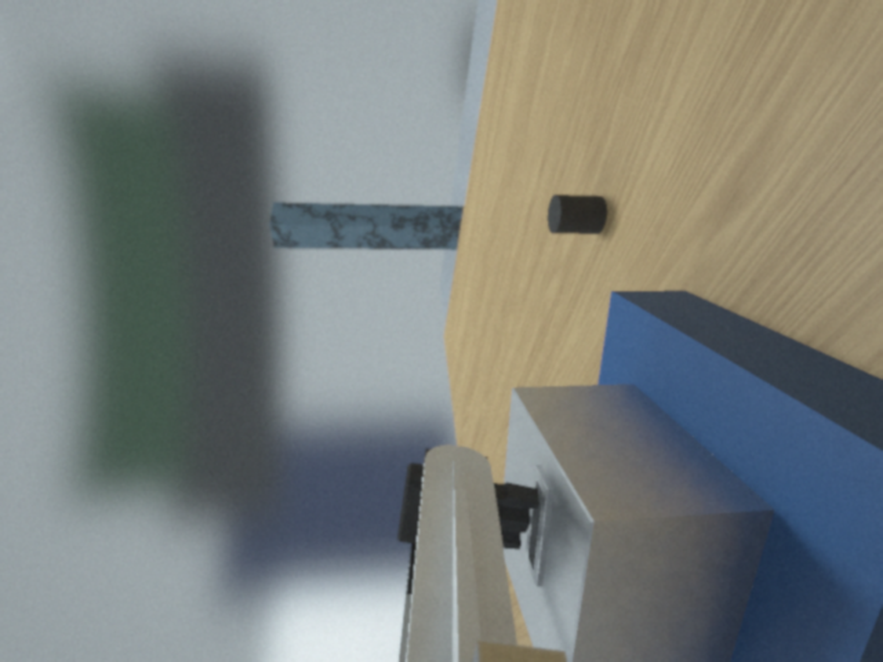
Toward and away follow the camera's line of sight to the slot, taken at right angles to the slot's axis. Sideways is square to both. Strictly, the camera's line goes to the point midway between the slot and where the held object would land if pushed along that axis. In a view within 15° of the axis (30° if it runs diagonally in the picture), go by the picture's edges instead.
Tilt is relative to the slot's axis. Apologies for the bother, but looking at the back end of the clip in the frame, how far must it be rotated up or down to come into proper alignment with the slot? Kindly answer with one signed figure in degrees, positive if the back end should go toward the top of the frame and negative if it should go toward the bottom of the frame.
-10°
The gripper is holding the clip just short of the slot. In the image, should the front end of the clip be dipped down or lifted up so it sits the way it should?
up
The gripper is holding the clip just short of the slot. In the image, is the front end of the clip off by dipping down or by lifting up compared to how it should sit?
down
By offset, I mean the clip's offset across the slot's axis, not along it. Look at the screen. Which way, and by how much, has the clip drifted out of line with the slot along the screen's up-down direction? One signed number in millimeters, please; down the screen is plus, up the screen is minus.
-1.9 mm
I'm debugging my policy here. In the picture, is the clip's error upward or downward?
Upward
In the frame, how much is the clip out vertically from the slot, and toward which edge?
1.9 mm, toward the top edge
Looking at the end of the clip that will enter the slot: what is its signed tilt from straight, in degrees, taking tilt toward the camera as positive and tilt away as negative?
2°
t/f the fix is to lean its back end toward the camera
true
